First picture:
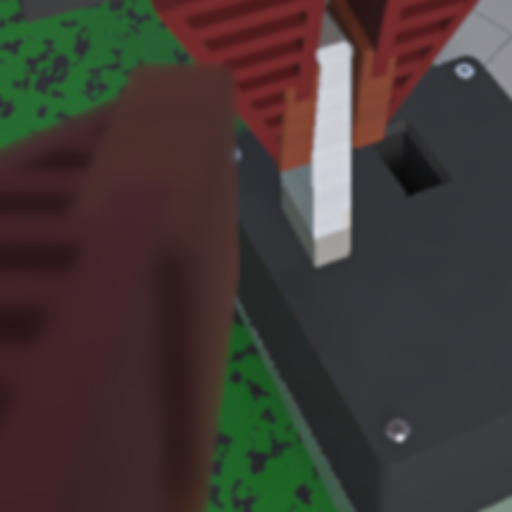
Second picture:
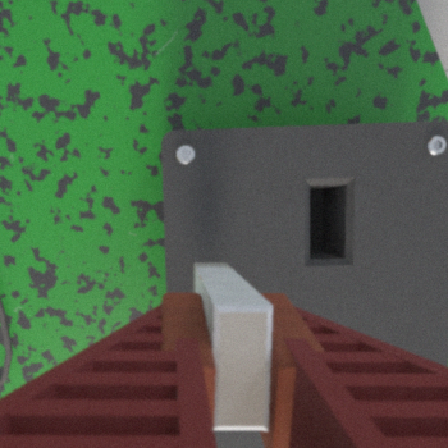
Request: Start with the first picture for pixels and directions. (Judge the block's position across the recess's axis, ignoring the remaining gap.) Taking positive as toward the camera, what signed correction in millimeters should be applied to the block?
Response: -27.7 mm
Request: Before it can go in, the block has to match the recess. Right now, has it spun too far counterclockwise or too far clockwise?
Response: clockwise
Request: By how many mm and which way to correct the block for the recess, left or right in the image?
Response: 18.3 mm right
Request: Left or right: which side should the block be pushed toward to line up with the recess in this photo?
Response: right
